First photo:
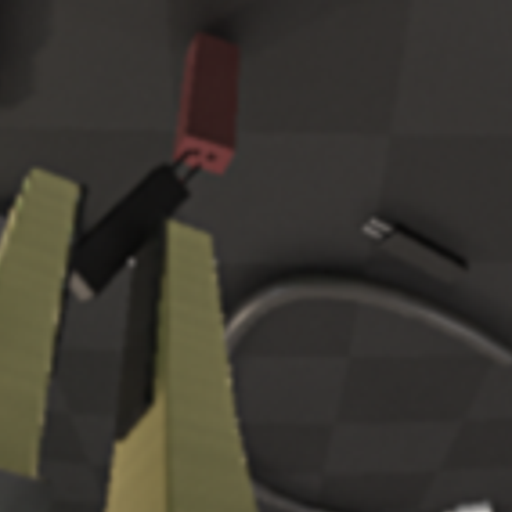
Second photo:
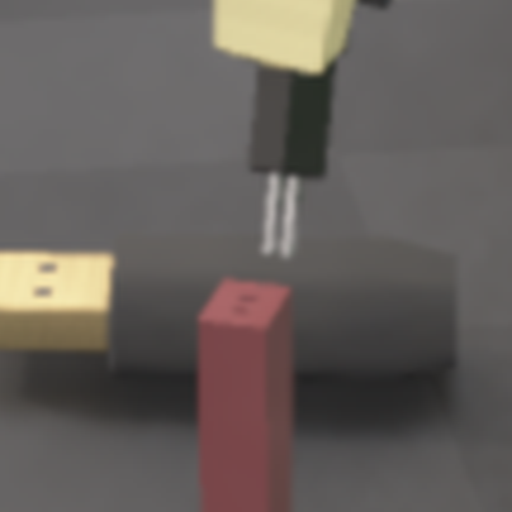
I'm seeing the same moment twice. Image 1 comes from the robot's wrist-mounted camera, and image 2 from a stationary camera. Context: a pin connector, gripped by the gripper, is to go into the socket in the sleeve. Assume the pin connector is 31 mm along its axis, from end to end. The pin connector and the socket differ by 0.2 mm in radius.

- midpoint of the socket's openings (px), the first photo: [203, 155]
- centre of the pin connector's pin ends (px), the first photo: [194, 158]
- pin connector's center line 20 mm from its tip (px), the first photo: [121, 233]
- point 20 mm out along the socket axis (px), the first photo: [195, 255]
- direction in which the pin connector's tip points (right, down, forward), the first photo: [0.46, -0.45, 0.77]
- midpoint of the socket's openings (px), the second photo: [244, 303]
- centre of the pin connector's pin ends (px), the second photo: [279, 254]
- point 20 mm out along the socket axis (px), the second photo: [242, 78]
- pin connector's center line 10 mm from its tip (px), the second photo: [290, 134]
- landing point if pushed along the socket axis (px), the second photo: [279, 296]
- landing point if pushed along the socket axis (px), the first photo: [196, 141]
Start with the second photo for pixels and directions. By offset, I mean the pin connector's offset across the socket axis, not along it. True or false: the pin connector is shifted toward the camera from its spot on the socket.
False
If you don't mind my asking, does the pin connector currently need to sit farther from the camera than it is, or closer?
closer
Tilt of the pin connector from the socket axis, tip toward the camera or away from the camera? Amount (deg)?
26.3° toward
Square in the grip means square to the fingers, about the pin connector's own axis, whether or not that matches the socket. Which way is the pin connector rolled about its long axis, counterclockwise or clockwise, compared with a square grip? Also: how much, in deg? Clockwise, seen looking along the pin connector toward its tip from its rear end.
Unclear from this view: probably between 45.0° clockwise and 5.0° clockwise. A closer look or another angle would help.
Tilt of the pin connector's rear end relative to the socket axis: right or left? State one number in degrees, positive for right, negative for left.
5.9
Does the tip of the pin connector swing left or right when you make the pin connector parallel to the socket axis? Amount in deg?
5.9° right
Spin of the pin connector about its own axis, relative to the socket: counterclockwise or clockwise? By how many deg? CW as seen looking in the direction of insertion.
Hard to tell from this view: probably between 33.0° clockwise and 7.0° counterclockwise. I'd look again from closer, or from another side.
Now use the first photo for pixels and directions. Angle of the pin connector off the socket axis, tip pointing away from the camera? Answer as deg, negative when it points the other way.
7.6
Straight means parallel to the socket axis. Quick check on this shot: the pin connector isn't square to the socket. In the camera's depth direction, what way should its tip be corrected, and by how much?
Toward the camera, 7.6°
